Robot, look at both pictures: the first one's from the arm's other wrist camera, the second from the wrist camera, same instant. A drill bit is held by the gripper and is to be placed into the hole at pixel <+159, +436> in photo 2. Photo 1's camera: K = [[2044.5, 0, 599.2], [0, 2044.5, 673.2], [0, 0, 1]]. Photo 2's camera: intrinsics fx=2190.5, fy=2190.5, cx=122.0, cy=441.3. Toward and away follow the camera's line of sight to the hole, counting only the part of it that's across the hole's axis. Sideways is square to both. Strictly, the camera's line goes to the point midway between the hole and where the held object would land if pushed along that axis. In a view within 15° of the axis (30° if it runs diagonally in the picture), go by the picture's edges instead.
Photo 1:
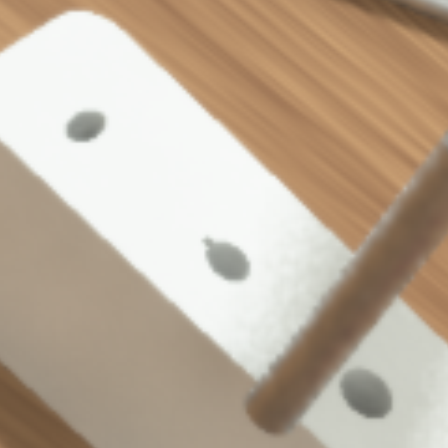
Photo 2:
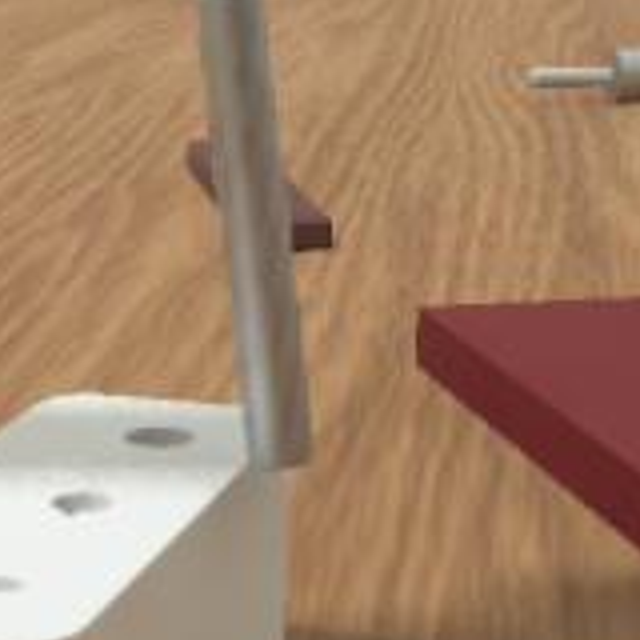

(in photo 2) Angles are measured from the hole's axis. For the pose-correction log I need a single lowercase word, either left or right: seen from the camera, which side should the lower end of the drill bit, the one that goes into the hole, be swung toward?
left

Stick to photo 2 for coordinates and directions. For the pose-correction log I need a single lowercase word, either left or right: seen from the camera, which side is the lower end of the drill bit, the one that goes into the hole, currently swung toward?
right

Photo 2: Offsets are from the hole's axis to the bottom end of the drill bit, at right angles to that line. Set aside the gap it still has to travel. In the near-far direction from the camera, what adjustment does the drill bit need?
Move it farther from the camera.

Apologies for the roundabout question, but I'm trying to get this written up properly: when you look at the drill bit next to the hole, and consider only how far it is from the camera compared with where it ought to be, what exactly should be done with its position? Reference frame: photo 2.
Move it farther from the camera

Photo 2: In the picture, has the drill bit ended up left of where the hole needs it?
No

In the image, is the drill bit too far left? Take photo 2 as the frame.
No

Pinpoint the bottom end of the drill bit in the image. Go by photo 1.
(267, 416)

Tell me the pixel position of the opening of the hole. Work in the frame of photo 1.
(366, 393)

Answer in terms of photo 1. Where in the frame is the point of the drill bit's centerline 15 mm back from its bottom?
(362, 292)

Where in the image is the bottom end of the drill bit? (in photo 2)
(282, 462)

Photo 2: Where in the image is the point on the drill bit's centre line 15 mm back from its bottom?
(256, 235)

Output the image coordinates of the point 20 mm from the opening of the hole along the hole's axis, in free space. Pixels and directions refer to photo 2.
(159, 143)

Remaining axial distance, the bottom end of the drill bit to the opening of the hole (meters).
0.000 m

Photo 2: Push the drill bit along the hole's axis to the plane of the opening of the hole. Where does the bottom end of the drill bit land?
(282, 467)

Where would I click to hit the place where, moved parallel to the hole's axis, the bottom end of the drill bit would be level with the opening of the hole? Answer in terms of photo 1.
(265, 418)
